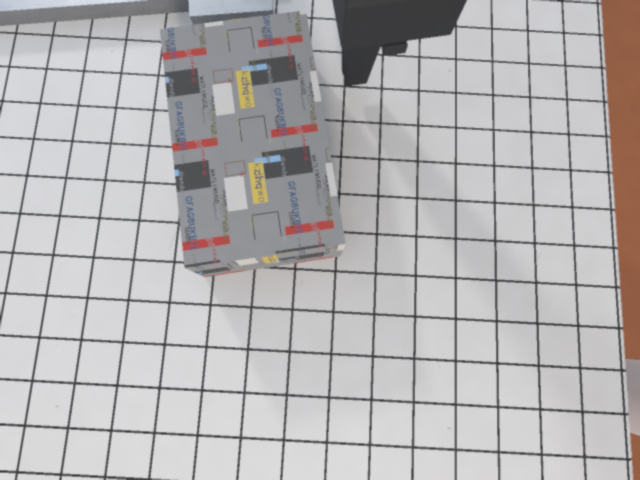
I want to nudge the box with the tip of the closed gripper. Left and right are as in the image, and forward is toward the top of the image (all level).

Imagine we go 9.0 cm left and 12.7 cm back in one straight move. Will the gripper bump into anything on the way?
Yes.
